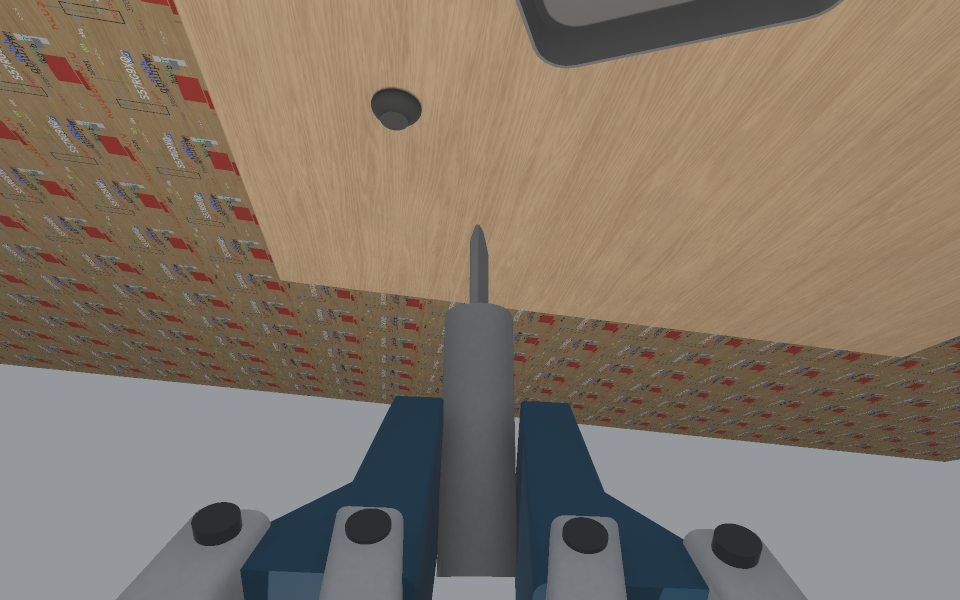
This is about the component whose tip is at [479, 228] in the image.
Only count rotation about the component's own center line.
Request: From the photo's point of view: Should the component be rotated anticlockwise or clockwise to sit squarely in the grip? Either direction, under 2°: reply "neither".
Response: clockwise

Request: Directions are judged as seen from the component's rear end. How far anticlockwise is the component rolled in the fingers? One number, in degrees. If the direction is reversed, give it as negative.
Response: +17

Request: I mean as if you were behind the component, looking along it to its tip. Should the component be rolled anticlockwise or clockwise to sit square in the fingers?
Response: clockwise

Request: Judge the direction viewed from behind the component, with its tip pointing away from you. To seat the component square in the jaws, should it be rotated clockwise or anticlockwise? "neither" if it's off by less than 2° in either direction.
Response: clockwise
